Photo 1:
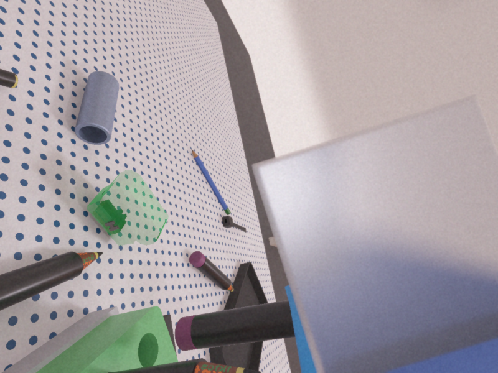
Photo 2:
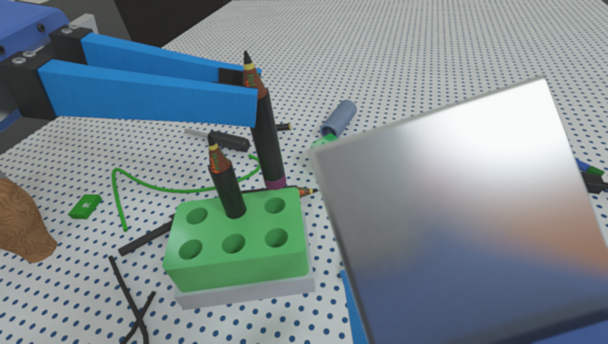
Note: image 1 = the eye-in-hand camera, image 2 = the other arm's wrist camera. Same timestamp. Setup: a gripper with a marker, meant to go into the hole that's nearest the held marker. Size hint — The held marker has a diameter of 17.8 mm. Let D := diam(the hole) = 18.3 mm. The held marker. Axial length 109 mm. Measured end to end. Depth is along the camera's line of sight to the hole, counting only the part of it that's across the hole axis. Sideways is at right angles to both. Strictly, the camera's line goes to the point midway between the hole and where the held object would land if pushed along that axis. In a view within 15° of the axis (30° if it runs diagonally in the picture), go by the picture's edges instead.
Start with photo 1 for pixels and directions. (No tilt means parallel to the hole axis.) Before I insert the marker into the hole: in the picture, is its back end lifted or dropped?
Dropped
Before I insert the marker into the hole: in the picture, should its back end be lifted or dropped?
Lifted
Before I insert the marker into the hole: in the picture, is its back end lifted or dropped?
Dropped
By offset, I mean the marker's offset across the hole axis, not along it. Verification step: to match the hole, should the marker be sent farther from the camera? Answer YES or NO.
NO
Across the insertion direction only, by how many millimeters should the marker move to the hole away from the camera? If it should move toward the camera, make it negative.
-2.0 mm
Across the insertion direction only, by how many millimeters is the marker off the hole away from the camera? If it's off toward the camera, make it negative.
+2.0 mm
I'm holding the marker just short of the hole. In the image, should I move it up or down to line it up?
down
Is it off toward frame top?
Yes
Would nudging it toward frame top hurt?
Yes
